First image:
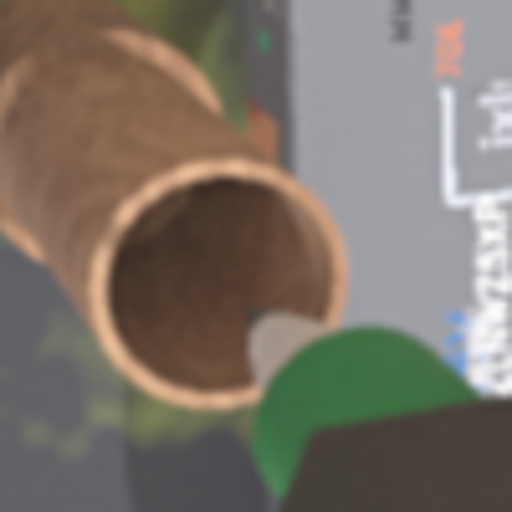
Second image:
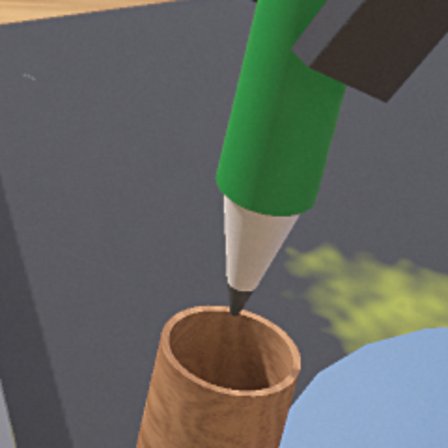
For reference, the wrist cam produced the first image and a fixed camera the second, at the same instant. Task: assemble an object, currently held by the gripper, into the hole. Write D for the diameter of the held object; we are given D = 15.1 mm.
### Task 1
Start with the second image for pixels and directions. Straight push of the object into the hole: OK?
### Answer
Yes. It's lined up and straight, so slide it straight in.
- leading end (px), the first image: (255, 316)
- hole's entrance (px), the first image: (221, 286)
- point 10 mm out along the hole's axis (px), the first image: (257, 325)
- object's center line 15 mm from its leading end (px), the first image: (315, 380)
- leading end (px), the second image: (234, 313)
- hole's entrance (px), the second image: (230, 349)
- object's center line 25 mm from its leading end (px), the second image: (267, 182)
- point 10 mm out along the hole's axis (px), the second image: (243, 299)
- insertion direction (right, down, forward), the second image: [-0.10, 0.84, 0.53]
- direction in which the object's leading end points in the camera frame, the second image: [-0.10, 0.84, 0.53]
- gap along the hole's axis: 7.0 mm
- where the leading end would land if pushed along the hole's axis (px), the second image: (225, 348)
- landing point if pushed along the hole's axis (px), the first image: (230, 289)
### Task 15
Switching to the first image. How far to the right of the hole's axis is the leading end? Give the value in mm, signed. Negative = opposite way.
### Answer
0.7
